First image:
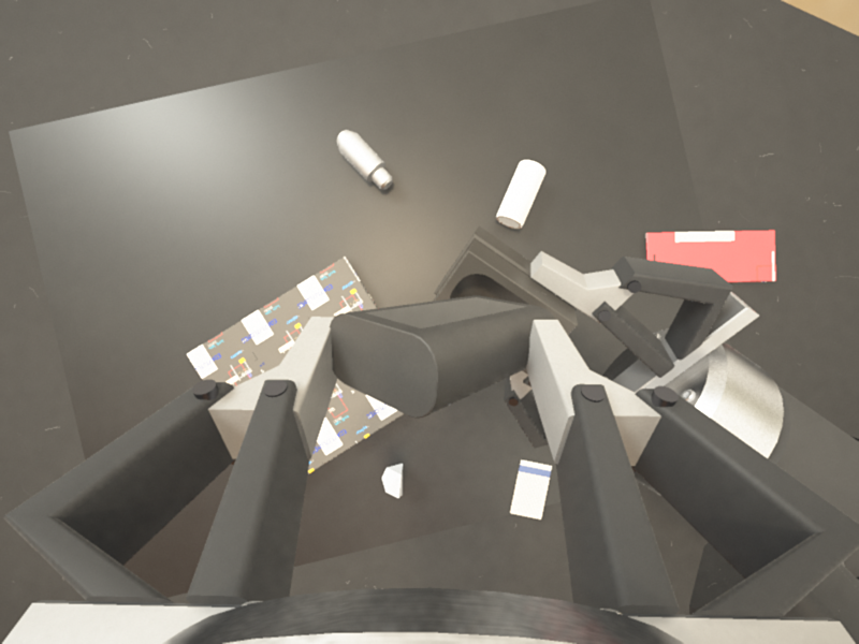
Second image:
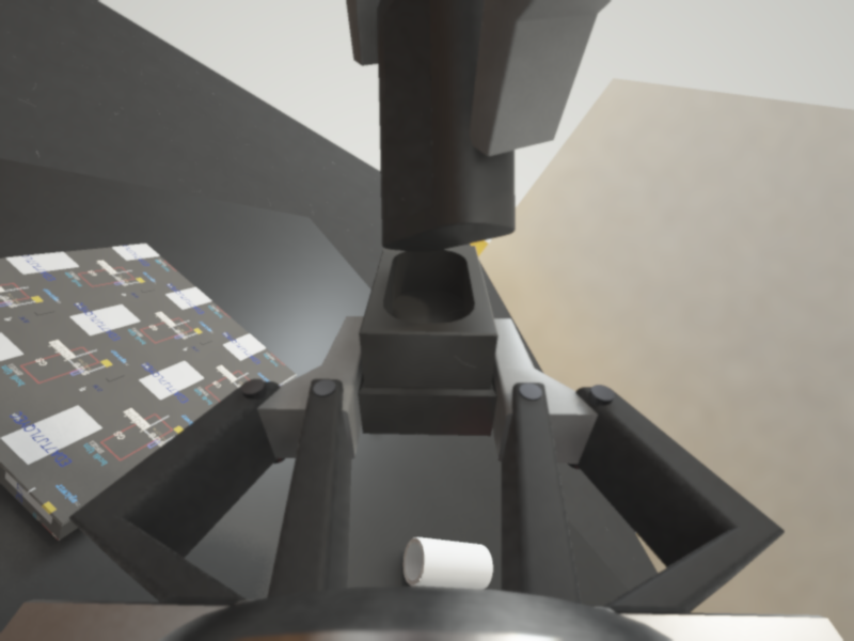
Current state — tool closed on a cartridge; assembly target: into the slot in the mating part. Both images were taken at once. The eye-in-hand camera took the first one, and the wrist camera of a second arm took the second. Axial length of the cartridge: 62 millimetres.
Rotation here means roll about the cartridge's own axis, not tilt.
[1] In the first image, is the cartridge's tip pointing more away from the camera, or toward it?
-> Away

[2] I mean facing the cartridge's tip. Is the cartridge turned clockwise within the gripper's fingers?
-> No

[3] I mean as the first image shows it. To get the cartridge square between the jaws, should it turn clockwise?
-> No
